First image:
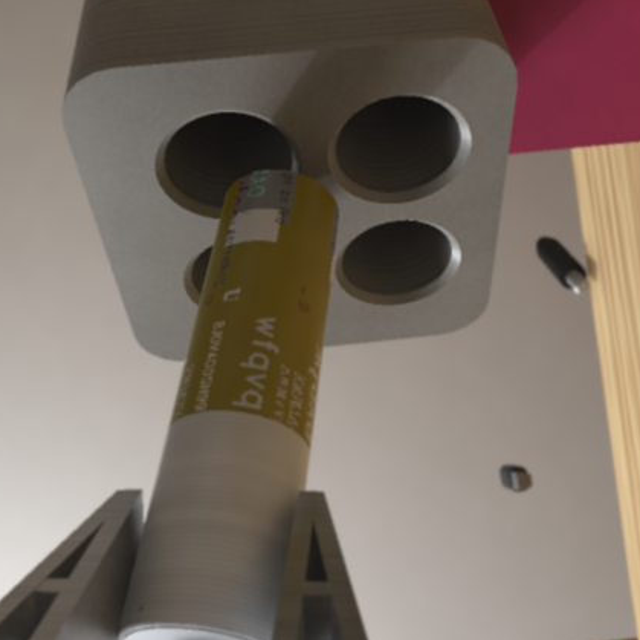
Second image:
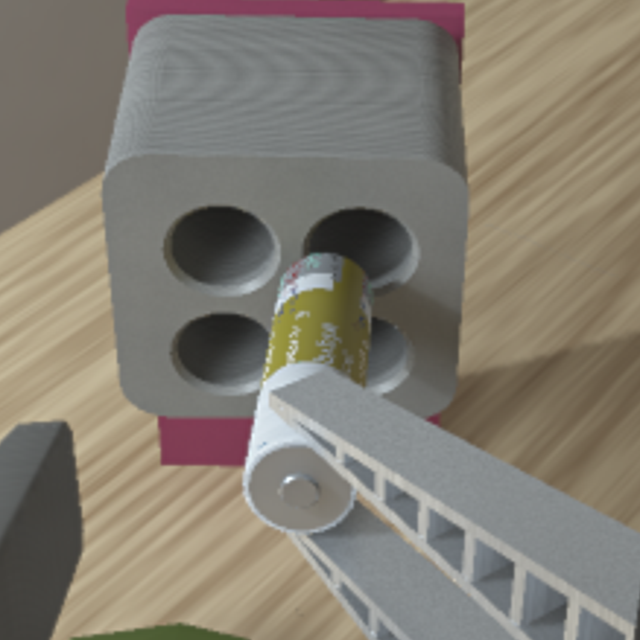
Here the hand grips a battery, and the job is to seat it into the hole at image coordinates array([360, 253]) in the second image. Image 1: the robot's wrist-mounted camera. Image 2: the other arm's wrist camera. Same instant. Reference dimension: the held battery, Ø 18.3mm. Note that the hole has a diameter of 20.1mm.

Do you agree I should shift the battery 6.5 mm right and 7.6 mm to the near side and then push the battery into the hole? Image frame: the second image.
No. Swing the battery's back end 3° right and 11° to the far side, pivoting on its tip. Then make that move, and push it straight in.
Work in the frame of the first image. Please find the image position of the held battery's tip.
[282, 208]
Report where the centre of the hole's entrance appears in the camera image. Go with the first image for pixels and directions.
[229, 168]
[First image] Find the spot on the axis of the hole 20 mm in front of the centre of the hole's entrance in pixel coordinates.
[230, 264]
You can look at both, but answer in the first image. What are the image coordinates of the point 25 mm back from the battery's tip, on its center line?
[257, 341]
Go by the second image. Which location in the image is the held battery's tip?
[326, 294]
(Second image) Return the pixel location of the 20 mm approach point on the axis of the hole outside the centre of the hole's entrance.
[360, 321]
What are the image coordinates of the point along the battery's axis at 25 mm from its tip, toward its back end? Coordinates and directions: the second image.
[317, 360]
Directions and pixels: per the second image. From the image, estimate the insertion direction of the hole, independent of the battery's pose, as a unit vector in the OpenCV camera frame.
[-0.01, -0.61, 0.80]
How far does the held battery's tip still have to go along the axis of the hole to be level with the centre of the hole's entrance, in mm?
3.4 mm
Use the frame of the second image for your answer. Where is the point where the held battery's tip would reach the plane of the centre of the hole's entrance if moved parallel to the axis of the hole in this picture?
[326, 283]
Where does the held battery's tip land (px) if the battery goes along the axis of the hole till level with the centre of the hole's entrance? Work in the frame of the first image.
[281, 193]
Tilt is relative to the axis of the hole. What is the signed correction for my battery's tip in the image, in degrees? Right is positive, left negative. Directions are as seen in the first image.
-11°
